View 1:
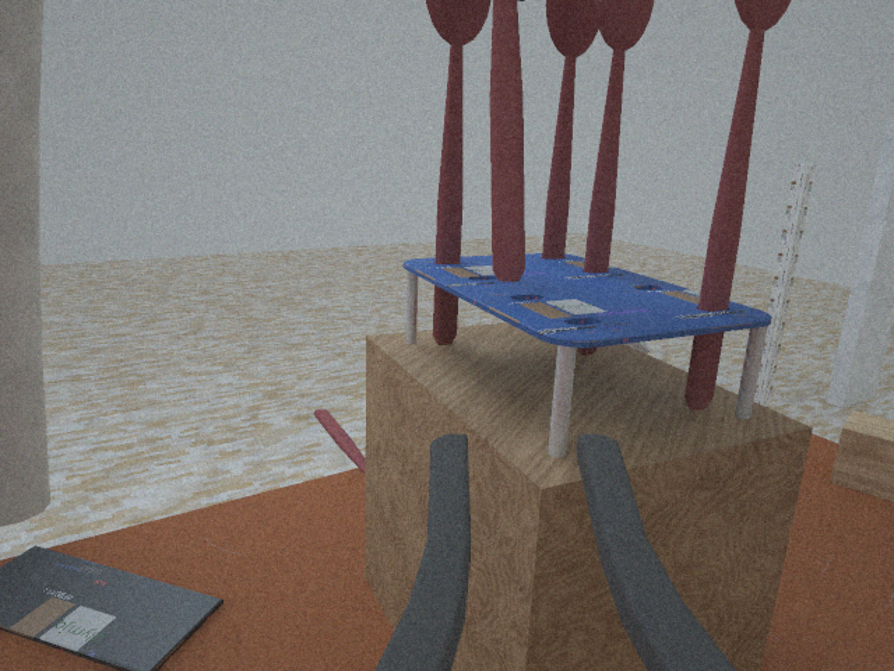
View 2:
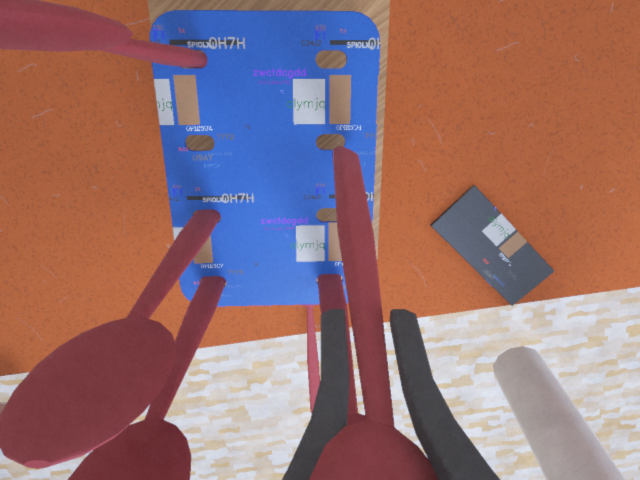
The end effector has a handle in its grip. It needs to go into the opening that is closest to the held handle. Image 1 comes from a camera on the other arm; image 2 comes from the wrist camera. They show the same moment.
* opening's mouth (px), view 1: (526, 297)
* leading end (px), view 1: (509, 281)
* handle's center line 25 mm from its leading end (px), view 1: (507, 204)
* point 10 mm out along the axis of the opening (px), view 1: (529, 267)
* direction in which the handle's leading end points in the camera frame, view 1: [0.02, 1.00, 0.06]
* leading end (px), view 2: (345, 151)
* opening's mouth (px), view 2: (330, 142)
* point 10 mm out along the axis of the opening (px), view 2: (332, 145)
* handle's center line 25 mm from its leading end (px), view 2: (348, 179)
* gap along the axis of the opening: 0.005 m
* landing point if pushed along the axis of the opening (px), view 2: (344, 149)
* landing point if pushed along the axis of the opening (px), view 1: (508, 296)
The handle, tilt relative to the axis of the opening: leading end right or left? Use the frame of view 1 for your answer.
right
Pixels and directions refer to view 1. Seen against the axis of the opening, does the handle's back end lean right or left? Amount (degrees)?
5° left
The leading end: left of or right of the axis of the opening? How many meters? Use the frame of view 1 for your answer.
0.006 m left
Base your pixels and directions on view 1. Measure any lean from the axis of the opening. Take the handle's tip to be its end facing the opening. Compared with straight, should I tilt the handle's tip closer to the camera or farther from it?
Farther from the camera.
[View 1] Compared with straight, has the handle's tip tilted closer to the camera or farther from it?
Closer to the camera.
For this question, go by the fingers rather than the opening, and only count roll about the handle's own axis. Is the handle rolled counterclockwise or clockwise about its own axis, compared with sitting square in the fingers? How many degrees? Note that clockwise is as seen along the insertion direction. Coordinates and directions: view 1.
26° clockwise
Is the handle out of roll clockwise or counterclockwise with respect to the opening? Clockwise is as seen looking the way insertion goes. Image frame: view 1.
clockwise
